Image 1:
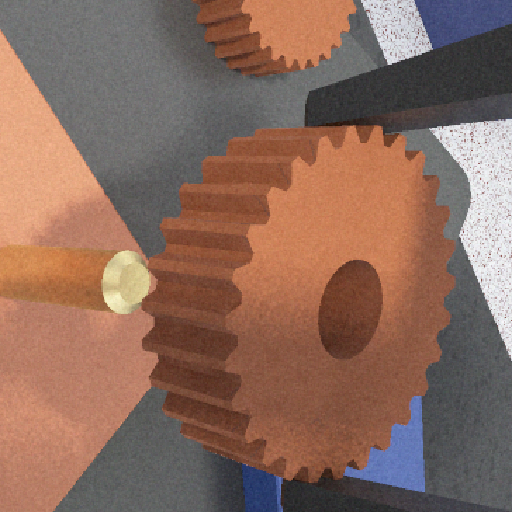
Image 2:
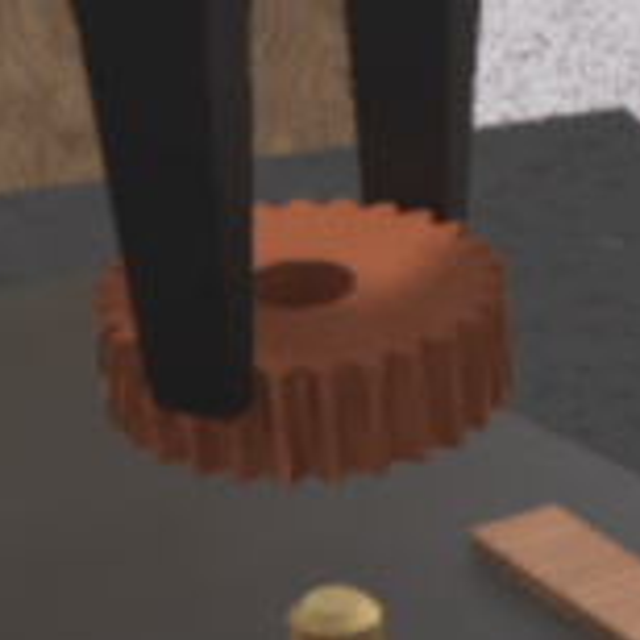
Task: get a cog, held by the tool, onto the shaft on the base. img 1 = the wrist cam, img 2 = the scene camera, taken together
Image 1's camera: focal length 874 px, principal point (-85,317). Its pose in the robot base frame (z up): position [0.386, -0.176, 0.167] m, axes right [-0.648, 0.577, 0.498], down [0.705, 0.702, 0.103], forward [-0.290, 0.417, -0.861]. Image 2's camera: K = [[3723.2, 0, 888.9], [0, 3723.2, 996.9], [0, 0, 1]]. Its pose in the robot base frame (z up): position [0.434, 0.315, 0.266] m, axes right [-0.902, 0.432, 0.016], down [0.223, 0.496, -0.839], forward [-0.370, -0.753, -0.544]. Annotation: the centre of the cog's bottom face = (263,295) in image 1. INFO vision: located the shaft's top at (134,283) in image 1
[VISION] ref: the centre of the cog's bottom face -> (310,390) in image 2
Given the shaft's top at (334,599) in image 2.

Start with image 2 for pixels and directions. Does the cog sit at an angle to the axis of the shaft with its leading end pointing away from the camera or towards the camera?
away

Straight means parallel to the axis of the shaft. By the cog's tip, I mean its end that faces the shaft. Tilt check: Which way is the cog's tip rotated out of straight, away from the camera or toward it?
The tip is rotated 3° away from the camera.

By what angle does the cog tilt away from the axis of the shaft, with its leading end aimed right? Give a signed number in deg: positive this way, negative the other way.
+1

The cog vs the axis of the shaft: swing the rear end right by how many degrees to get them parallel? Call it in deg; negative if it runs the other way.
+1

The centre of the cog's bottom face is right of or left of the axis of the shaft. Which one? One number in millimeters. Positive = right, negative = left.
-1.0

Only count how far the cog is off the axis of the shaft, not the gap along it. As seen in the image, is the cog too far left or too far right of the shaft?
Too far left

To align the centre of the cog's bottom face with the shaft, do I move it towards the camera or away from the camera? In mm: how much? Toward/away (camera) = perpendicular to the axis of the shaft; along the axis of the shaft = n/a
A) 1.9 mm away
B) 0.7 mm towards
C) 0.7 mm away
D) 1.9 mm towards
B

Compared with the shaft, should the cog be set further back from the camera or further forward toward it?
Further forward
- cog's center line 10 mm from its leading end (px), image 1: (323,305)
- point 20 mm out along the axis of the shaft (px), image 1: (224,292)
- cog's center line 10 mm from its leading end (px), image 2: (302,315)
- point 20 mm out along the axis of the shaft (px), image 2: (323,454)
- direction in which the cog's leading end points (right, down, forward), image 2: [0.00, 0.81, 0.59]
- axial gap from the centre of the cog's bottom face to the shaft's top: 28.2 mm
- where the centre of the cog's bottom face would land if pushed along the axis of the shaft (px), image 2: (325,597)
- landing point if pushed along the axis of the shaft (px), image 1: (129,282)
